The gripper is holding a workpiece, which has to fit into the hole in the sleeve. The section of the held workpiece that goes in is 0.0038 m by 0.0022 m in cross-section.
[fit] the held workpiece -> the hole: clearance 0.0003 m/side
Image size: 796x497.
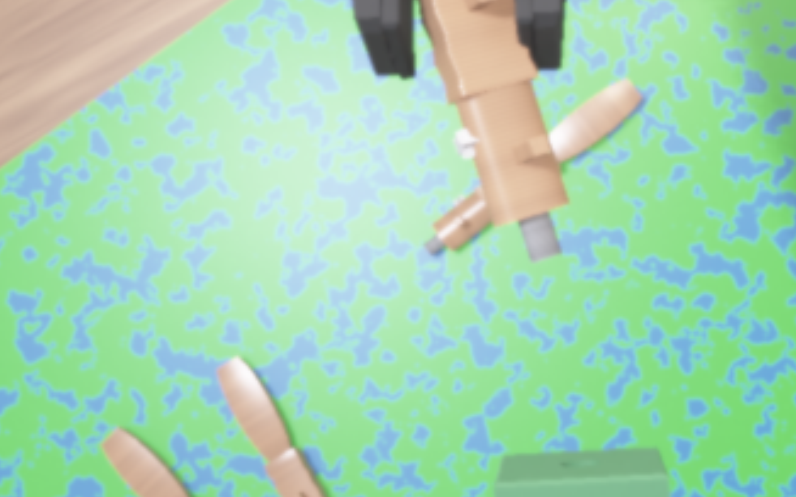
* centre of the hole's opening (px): (580, 463)
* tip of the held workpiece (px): (546, 258)
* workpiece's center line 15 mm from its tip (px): (504, 124)
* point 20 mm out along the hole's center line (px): (572, 274)
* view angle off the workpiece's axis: 89 deg
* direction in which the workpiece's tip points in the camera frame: [0.30, 0.95, 0.02]
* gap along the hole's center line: 22 mm
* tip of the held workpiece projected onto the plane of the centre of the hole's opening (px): (555, 460)

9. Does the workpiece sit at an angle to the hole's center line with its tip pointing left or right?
right

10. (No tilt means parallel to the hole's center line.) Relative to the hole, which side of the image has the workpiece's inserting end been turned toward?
Right

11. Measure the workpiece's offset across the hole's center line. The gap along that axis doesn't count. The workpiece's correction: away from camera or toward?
Toward the camera.

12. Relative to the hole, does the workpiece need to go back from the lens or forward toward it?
Forward toward the lens, 3 mm.

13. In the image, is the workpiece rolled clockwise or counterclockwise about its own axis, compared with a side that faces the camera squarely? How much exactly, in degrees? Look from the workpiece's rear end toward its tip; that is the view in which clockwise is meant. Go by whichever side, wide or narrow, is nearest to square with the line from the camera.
Hard to tell from this view: probably between 18 deg counterclockwise and 51 deg counterclockwise. I'd look again from closer, or from another side.

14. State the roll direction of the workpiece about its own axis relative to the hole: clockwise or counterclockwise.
counterclockwise
